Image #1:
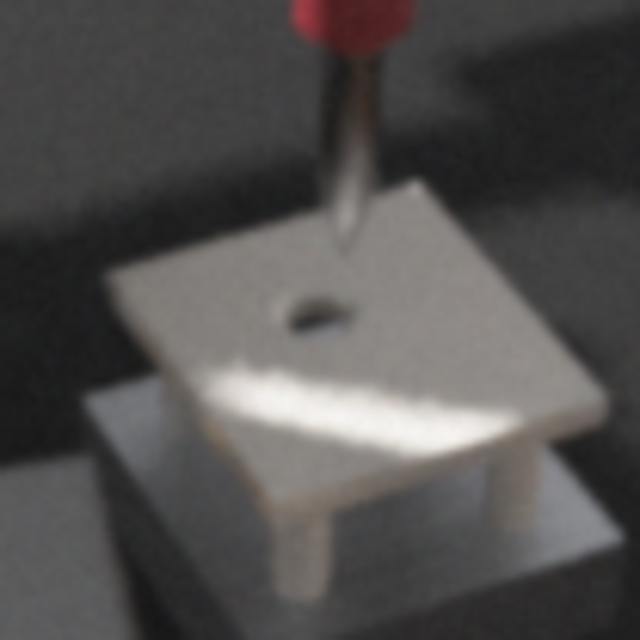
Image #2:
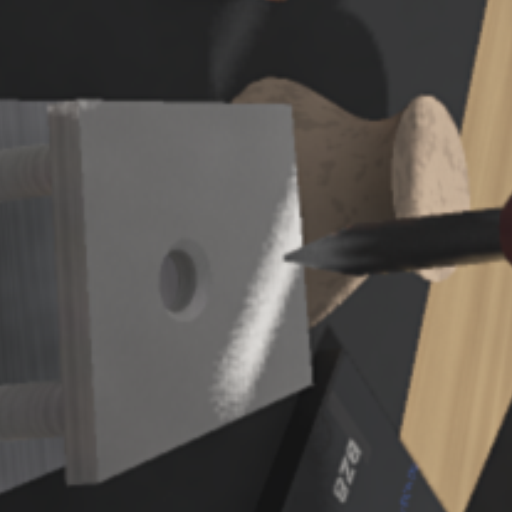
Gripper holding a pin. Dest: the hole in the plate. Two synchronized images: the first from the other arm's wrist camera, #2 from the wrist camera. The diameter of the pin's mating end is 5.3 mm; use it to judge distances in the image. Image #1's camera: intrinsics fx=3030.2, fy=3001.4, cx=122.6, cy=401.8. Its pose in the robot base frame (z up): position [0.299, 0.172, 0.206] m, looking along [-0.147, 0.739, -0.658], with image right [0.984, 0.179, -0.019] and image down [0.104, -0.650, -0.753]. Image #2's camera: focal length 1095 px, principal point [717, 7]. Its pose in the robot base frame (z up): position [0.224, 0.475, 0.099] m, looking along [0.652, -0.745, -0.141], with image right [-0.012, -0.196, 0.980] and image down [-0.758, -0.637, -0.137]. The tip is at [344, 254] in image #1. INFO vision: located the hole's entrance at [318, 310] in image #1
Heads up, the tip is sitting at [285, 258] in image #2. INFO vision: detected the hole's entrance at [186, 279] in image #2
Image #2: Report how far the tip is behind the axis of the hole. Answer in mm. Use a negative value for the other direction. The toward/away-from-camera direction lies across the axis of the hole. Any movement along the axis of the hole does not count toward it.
3.2

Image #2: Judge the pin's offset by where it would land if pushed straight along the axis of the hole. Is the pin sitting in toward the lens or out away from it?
out

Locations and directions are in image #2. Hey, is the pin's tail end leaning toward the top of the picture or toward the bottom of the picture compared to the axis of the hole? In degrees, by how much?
0°

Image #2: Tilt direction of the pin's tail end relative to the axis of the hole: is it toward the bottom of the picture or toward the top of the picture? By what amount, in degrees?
0°
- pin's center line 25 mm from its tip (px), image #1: [353, 23]
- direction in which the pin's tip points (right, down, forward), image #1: [0.02, 0.75, 0.66]
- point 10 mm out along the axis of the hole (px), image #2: [279, 269]
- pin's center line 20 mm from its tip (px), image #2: [472, 237]
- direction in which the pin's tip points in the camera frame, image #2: [-0.98, 0.14, 0.14]
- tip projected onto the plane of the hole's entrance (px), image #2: [205, 267]
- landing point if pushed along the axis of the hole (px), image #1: [342, 328]
